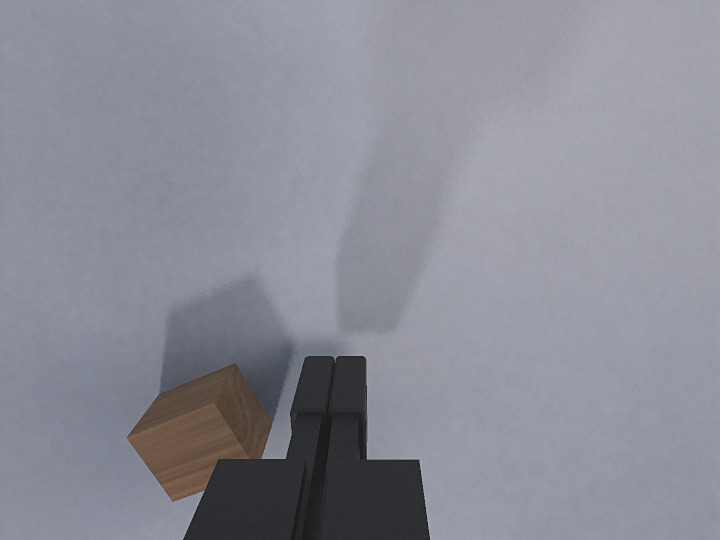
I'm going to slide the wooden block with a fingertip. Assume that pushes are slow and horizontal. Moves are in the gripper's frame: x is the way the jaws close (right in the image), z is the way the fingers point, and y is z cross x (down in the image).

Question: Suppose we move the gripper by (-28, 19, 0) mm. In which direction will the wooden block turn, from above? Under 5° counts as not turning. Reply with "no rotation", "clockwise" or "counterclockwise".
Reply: clockwise

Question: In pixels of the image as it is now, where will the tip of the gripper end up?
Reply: (237, 453)
